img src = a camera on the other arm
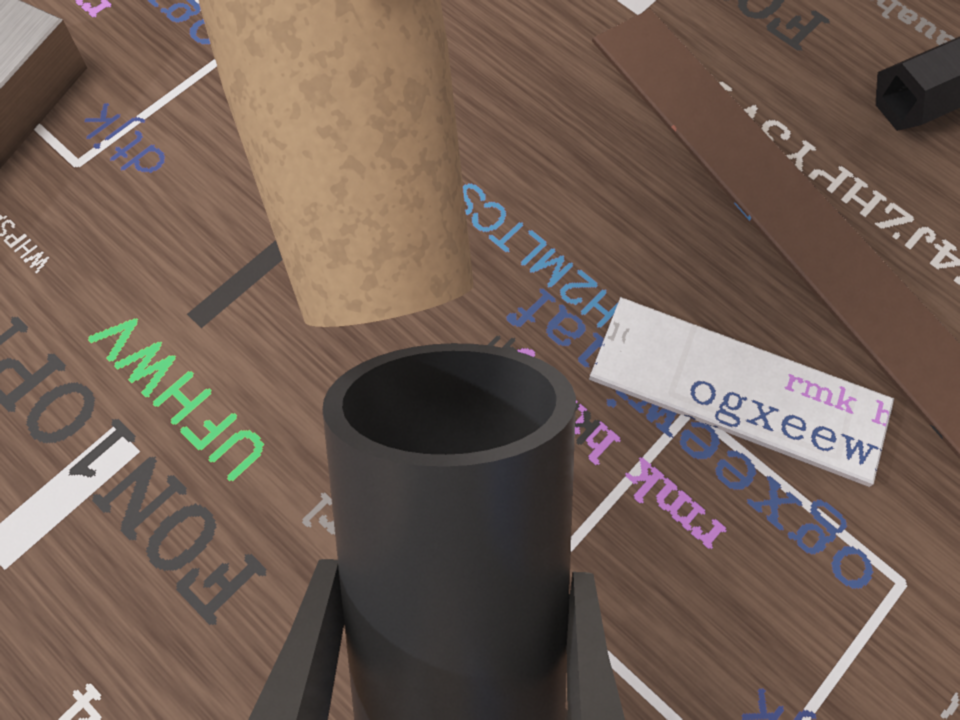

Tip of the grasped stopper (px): [389, 301]
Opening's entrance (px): [449, 397]
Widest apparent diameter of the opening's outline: 213 px
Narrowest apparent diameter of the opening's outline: 103 px
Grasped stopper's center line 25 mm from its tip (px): [328, 29]
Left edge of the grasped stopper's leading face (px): [305, 319]
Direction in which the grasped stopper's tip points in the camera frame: [0.19, 0.95, 0.25]
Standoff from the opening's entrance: 9.1 mm
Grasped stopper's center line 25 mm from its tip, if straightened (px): [371, 25]
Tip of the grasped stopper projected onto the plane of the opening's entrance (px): [394, 386]
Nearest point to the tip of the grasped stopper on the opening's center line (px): [446, 311]

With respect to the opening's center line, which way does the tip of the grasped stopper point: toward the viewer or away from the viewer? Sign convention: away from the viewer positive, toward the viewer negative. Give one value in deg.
-12

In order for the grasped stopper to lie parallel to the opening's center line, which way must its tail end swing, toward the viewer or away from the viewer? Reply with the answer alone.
Toward

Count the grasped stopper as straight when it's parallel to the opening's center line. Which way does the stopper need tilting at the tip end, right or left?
Left

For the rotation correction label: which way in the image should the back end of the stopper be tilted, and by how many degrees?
Right, 9°

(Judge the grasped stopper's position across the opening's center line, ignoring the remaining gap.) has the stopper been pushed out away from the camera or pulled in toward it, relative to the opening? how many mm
pushed out away from the camera, 2.9 mm

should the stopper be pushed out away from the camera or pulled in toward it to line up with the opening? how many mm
pulled in toward the camera, 2.9 mm
